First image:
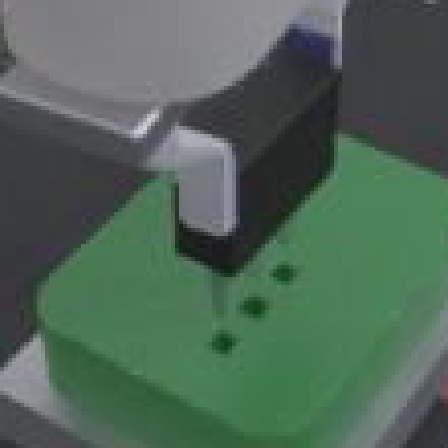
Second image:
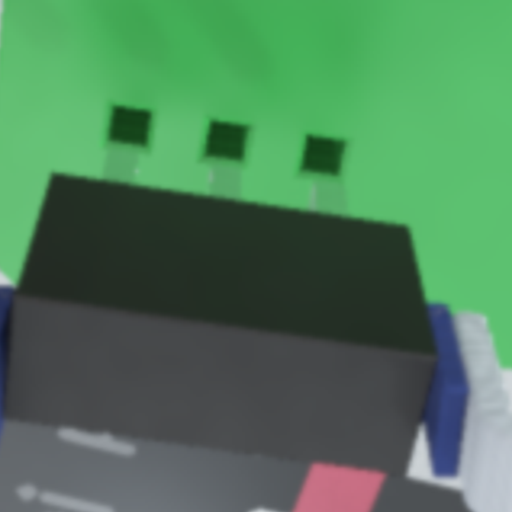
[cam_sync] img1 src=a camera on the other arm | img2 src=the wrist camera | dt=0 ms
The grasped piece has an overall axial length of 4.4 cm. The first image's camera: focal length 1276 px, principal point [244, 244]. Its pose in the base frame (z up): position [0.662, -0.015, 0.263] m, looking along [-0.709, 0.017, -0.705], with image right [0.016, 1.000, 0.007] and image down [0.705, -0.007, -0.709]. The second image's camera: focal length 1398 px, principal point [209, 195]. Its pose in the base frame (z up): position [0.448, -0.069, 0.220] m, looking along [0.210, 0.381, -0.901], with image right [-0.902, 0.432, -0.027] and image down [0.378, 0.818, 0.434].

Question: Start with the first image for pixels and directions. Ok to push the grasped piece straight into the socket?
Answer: Yes. It's lined up and straight, so guide it straight in.
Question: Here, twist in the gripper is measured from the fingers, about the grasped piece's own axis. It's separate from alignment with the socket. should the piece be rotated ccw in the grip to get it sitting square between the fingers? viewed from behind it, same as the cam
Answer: yes
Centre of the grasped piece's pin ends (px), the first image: [256, 274]
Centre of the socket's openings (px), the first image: [253, 305]
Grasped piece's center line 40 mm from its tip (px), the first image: [259, 123]
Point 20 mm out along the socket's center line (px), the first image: [255, 237]
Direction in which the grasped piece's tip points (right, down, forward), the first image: [-0.01, 0.71, 0.70]
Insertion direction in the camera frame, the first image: [-0.01, 0.71, 0.70]
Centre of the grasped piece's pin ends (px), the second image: [224, 180]
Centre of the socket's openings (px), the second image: [226, 143]
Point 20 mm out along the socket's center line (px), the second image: [223, 215]
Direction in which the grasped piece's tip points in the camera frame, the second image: [0.03, -0.43, 0.90]
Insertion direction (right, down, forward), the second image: [0.03, -0.43, 0.90]
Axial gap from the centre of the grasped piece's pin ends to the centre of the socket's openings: 9.7 mm
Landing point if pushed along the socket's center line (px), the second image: [225, 146]
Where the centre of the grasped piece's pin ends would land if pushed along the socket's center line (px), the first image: [255, 306]
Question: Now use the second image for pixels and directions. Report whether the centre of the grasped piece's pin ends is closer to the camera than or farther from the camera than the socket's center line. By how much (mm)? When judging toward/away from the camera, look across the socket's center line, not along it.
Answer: Farther, 0.5 mm
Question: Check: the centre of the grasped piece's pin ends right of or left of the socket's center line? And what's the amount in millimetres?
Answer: Left, 0.1 mm
